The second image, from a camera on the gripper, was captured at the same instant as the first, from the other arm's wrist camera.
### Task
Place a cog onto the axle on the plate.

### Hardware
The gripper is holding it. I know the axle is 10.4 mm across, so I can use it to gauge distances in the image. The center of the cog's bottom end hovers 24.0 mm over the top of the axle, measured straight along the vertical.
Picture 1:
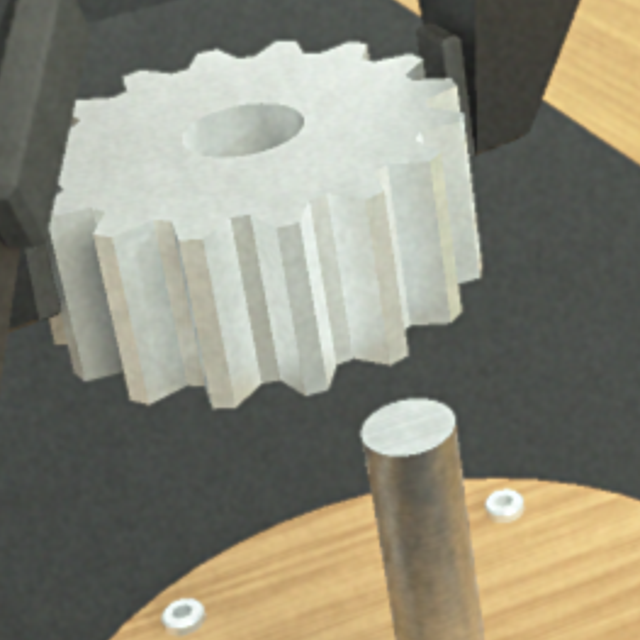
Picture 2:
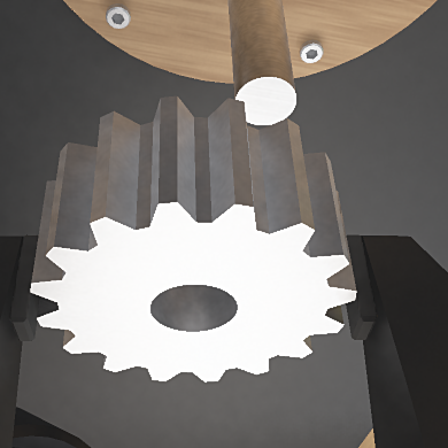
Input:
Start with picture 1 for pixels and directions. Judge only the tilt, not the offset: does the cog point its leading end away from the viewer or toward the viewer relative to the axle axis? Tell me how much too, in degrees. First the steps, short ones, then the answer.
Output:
Leading end at (271,283)
10 mm back along its center line: (255,197)
If it were straight, that would be at (255,197)
The difference has a component of 0.2 px away from the viewer
At about 4.61 px/mm, that's 0.2 / 4.61 = 0.0 mm
Its tail end leans asin(0.0 / 10) = 0° that way
Answer: 0°
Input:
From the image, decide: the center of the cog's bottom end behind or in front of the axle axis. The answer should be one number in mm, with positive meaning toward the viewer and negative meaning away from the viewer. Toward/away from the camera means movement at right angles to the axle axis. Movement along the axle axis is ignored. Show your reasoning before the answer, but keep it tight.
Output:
Picture 1: leading end at (271,283), axle at (408,426)
Picture 2: leading end at (192,210), axle at (265,102)
Let g be the gap along the axis, d the offset away from picture 1's camera, and s the offset to the right in picture 1
s ≈ -11.6 mm
In picture 1 it looks 16.5 mm out along the axis: 0.82 g + 0.57 d + 0.02 s = 16.5
In picture 2 it looks 14.1 mm out along the axis: 0.65 g - 0.64 d + 0.41 s = 14.1
Solving: g = 24.0 mm, d = -5.1 mm
Answer: +5.1
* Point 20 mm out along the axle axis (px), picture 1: (385,272)
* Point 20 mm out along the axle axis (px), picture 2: (275,189)
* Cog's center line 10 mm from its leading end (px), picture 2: (193,264)
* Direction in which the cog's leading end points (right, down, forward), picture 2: [-0.02, -0.81, 0.58]
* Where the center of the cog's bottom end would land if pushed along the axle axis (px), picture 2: (190,102)
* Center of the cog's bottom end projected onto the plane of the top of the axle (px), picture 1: (306,475)
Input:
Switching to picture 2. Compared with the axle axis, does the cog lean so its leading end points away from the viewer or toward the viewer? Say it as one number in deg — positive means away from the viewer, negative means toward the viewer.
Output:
0
